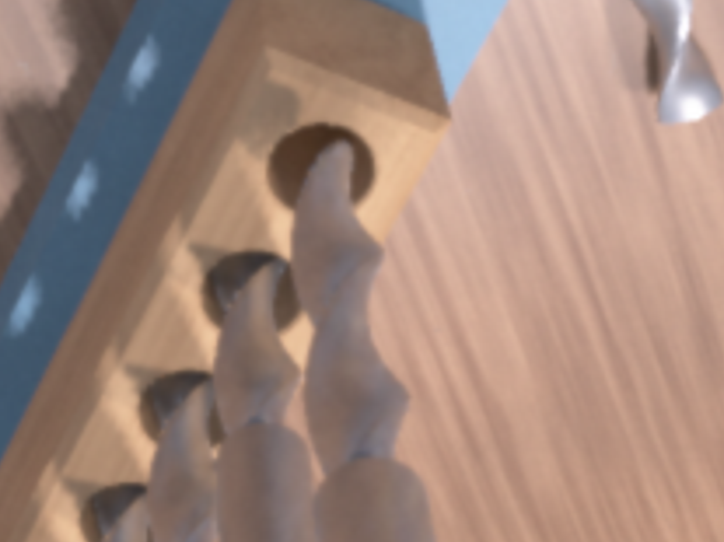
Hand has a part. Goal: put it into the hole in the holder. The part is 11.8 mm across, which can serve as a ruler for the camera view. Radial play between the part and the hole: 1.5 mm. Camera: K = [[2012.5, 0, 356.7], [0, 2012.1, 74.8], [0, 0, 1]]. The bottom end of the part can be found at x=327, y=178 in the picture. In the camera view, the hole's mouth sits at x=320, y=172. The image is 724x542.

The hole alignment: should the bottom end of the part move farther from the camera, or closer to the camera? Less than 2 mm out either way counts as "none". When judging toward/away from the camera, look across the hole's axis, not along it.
Farther
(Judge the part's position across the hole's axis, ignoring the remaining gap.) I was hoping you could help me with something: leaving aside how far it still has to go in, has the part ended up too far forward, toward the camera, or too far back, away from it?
forward
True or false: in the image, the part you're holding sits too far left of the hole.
False
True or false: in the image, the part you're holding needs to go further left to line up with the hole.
True
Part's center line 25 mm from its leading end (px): x=341, y=283
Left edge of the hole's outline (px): x=266, y=179
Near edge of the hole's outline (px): x=314, y=125
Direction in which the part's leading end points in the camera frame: [-0.08, -0.46, 0.88]
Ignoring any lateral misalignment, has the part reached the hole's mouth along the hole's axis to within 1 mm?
No
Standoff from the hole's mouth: 7.9 mm
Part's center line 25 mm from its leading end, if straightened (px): x=341, y=283
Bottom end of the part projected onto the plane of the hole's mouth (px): x=323, y=148
